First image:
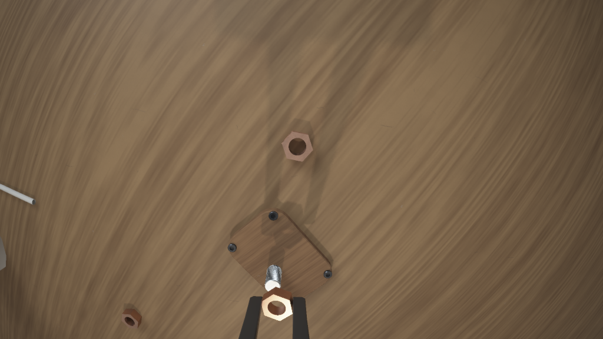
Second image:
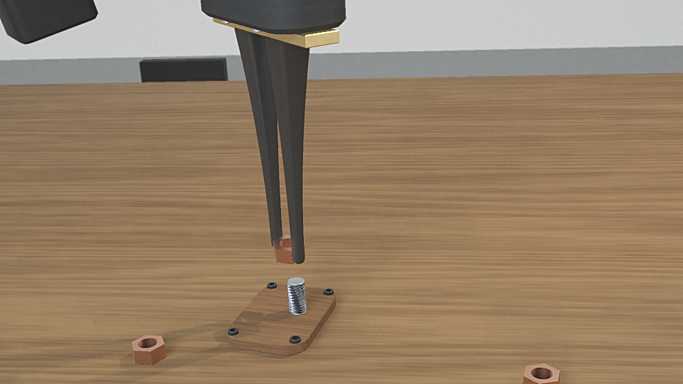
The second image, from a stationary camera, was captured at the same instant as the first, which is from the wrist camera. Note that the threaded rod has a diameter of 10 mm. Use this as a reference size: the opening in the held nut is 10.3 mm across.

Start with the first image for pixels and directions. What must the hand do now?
Swing the held nut's tail end 6° to the right and 2° further from the camera, pivoting on its leading end. Shift the held nut 4.6 mm to the left and 0.7 mm further from the camera. Then push it straight on.
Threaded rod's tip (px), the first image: [272, 286]
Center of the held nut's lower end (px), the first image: [278, 299]
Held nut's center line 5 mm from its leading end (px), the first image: [277, 304]
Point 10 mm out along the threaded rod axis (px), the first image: [271, 296]
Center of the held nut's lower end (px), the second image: [289, 256]
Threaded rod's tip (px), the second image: [295, 280]
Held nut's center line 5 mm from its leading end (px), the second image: [289, 248]
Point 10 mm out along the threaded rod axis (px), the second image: [294, 264]
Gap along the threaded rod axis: 13.6 mm
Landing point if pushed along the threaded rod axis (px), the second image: [291, 277]
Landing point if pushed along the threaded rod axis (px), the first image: [280, 286]
